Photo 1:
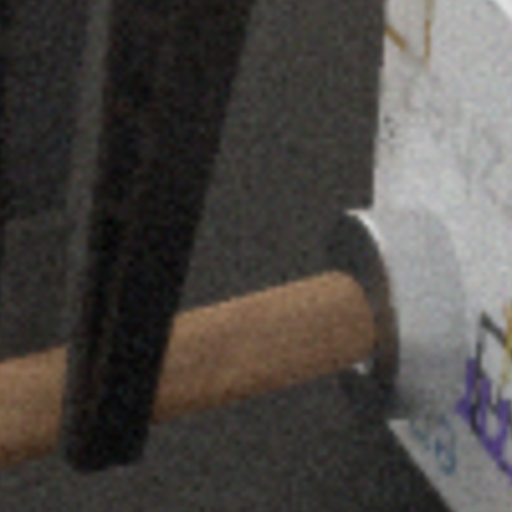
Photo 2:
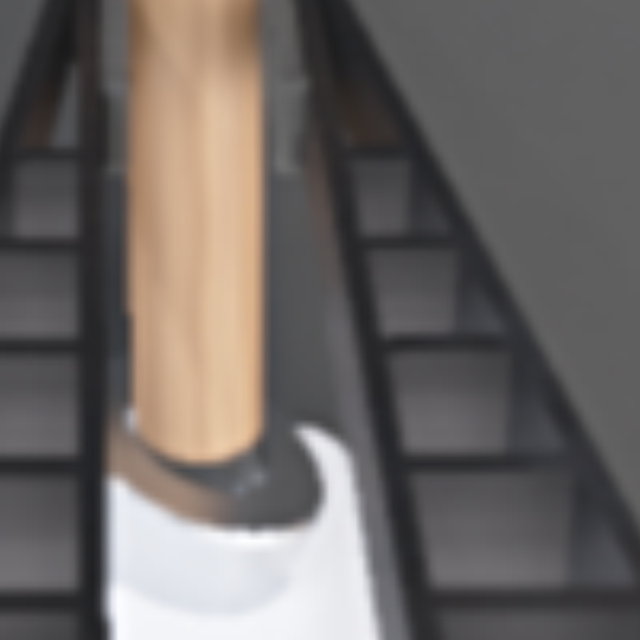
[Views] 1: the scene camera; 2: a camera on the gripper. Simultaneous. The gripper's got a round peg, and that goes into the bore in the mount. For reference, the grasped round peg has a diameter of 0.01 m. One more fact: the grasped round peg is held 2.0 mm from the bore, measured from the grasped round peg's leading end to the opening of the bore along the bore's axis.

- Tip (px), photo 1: (344, 319)
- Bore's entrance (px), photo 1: (358, 315)
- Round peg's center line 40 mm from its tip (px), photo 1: (39, 405)
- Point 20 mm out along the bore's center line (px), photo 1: (178, 329)
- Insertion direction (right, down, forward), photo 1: [0.98, -0.04, 0.20]
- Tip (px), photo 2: (197, 420)
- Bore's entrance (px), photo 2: (199, 441)
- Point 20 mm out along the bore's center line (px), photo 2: (289, 239)
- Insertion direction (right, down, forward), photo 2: [-0.33, 0.88, 0.33]
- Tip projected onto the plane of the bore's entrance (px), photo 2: (189, 439)
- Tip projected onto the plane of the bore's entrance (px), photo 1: (361, 318)

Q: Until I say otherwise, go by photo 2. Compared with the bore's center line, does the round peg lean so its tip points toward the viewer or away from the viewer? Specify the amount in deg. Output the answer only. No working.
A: Away, 7°

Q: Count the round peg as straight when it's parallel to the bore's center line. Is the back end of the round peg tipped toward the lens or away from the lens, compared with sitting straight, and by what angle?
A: Toward the lens, 7°

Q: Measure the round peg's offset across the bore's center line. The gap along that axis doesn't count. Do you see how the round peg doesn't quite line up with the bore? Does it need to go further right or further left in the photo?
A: It needs to go further right.

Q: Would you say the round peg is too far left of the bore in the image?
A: Yes

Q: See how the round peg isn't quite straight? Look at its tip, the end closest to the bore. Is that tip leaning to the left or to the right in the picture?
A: Right

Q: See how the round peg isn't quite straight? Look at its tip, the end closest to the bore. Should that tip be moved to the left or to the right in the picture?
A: Left
